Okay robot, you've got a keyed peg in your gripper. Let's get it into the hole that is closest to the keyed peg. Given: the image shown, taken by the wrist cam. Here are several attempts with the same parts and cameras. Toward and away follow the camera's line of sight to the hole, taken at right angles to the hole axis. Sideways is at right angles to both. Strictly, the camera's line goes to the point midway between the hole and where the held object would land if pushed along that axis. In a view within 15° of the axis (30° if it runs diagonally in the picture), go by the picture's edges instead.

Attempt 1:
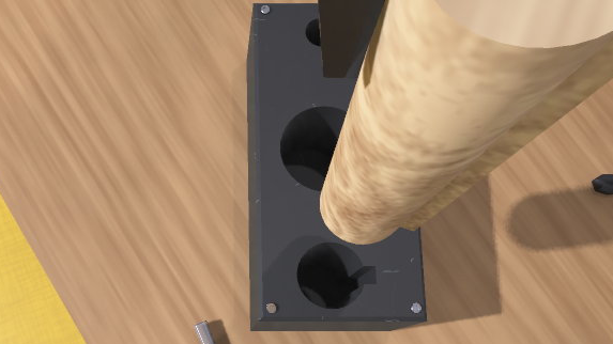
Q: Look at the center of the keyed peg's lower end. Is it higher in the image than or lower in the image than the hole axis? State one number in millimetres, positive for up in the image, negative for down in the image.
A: 16.0

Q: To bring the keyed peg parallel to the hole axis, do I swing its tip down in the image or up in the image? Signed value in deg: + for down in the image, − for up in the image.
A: 4.5

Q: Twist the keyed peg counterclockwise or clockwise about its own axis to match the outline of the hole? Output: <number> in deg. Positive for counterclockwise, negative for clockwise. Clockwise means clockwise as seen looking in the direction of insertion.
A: 21.2

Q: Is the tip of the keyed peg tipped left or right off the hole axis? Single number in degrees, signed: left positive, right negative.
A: -7.0

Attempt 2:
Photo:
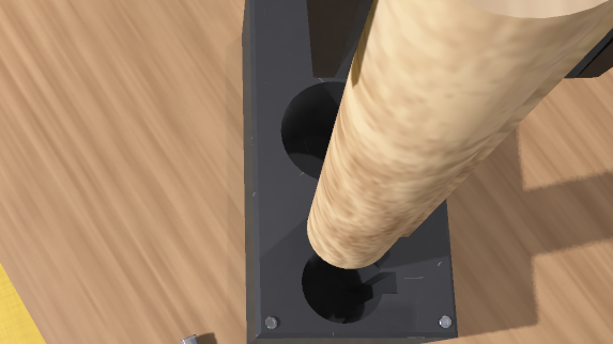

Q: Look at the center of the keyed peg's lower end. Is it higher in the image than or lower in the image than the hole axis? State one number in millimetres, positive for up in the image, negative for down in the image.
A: 17.5

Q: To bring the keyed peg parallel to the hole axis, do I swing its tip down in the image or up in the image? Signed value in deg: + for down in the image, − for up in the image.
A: -1.1

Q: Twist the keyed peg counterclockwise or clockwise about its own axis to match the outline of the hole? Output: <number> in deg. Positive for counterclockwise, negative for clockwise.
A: 0.2

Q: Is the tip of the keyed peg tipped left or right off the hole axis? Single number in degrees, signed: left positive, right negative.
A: -5.4

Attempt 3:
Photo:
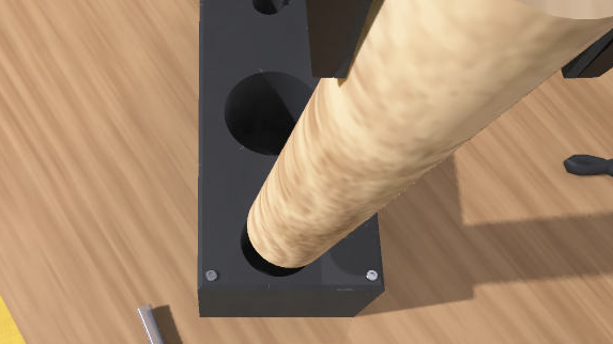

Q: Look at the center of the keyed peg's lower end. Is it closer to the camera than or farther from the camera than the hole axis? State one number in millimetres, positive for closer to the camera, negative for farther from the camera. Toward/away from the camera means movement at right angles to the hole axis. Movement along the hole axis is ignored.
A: 4.3

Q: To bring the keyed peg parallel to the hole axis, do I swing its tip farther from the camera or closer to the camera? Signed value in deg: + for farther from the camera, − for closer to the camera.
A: -3.1

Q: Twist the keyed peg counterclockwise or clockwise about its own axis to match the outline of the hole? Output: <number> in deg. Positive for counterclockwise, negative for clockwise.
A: -1.0

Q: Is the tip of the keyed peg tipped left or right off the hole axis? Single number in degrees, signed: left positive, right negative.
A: 7.6
